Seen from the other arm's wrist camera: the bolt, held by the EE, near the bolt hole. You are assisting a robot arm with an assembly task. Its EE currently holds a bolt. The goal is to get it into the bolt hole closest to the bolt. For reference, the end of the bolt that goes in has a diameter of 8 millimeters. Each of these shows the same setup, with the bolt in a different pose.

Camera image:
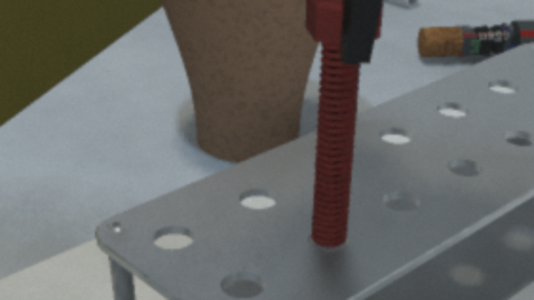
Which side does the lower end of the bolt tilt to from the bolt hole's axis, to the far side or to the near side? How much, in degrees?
0°
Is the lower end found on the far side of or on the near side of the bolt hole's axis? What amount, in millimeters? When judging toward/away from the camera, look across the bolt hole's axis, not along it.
near side, 0.5 mm
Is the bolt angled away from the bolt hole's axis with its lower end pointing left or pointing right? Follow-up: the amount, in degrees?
0°
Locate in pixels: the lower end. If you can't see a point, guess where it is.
(328, 238)
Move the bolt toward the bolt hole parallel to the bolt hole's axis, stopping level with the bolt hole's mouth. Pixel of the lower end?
(328, 240)

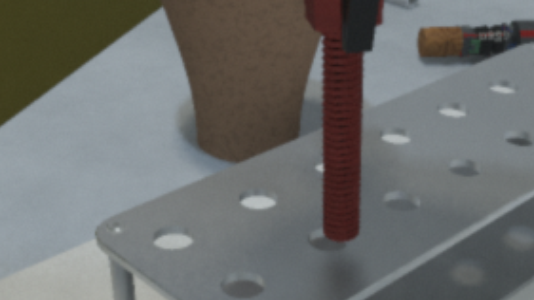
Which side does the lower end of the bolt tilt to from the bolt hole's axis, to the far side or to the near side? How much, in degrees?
far side, 1°
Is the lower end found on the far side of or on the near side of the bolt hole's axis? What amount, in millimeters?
near side, 3.5 mm
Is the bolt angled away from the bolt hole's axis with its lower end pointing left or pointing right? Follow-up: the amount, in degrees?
right, 3°
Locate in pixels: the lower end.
(341, 232)
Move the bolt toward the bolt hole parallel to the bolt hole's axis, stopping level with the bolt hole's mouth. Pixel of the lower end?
(339, 249)

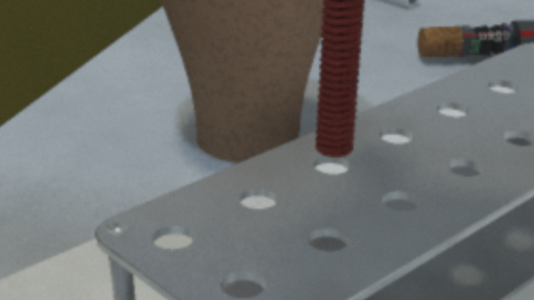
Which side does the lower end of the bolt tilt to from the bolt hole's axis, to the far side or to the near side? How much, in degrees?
0°
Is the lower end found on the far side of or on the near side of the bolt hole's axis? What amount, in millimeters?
0.0 mm
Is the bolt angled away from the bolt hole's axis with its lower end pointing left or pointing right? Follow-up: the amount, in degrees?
0°
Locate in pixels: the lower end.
(334, 149)
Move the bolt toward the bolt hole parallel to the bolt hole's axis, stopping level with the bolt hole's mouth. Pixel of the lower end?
(328, 239)

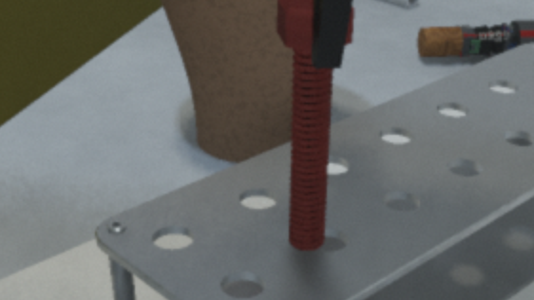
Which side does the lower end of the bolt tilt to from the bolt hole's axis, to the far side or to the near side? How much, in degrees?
far side, 1°
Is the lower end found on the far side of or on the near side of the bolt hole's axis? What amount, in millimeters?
near side, 1.5 mm
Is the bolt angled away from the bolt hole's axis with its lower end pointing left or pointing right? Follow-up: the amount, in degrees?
0°
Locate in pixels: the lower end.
(306, 241)
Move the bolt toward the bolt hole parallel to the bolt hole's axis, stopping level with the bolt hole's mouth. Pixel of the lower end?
(306, 242)

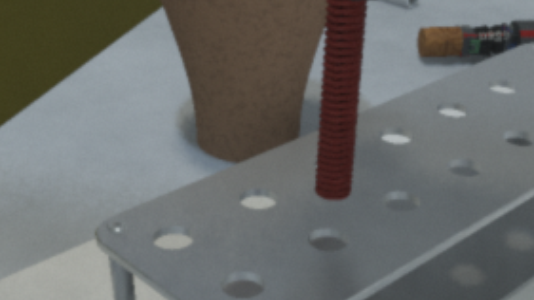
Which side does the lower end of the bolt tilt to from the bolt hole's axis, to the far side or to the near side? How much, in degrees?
near side, 1°
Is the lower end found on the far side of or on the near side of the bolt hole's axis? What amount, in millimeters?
far side, 2.4 mm
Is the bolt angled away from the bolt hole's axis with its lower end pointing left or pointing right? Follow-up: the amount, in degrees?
0°
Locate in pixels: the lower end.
(332, 192)
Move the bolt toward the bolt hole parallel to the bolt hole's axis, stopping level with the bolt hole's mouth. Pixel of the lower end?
(330, 233)

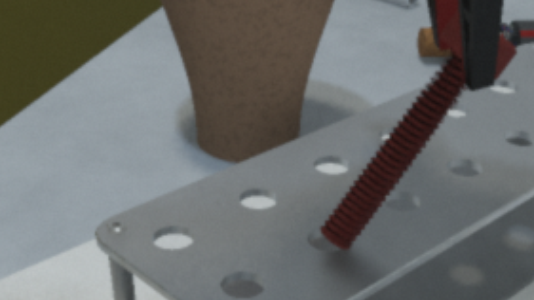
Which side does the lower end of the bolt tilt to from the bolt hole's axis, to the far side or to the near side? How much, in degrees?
near side, 15°
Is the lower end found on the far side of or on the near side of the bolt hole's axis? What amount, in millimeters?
near side, 2.9 mm
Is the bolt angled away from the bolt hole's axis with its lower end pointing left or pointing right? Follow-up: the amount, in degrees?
left, 31°
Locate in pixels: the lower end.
(334, 239)
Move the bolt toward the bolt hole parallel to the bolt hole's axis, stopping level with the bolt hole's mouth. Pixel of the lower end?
(333, 247)

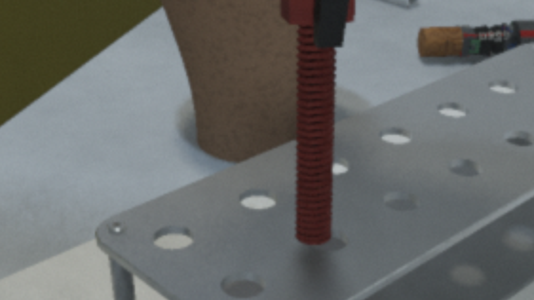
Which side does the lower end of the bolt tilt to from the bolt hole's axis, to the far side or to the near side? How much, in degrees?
near side, 7°
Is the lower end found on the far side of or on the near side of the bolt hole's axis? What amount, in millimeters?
near side, 2.9 mm
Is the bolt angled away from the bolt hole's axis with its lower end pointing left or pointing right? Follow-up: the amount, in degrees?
right, 2°
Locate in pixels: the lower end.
(313, 237)
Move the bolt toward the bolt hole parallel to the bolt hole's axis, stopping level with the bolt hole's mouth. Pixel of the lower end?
(312, 246)

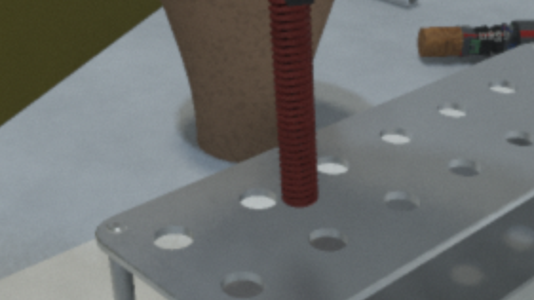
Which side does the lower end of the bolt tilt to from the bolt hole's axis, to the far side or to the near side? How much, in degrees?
far side, 1°
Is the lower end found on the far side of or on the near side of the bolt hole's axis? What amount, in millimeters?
near side, 1.4 mm
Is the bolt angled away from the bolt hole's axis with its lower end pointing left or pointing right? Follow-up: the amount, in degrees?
right, 5°
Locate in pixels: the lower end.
(300, 198)
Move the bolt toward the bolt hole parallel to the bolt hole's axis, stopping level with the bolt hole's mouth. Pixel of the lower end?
(298, 241)
